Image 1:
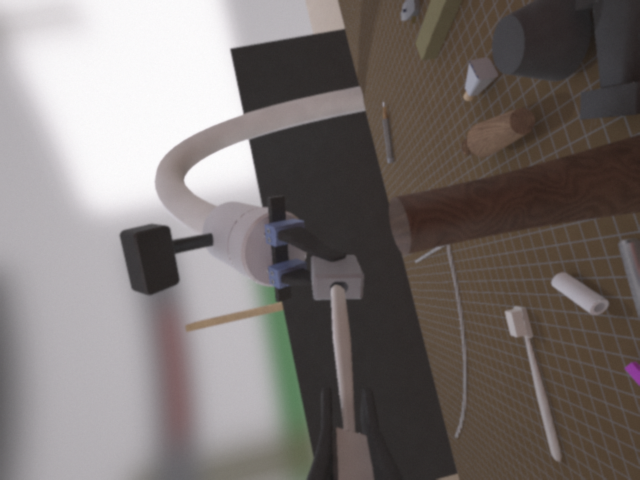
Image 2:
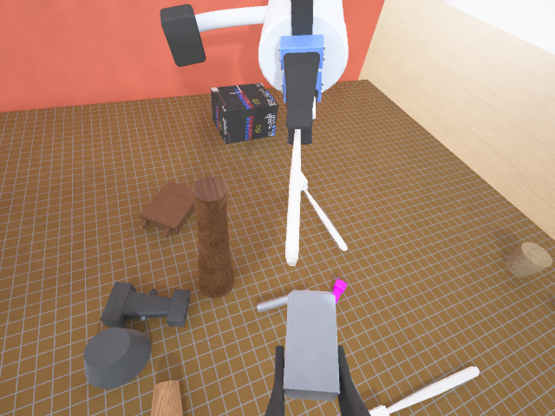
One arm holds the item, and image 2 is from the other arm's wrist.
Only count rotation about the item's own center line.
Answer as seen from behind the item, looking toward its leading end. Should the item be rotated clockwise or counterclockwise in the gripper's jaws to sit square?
counterclockwise
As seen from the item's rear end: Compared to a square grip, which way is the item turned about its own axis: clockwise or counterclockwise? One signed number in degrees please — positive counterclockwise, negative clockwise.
-19.0
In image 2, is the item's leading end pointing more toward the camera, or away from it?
toward
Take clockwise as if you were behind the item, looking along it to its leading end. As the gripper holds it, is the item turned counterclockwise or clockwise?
clockwise
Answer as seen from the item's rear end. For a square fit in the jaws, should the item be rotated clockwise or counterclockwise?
counterclockwise
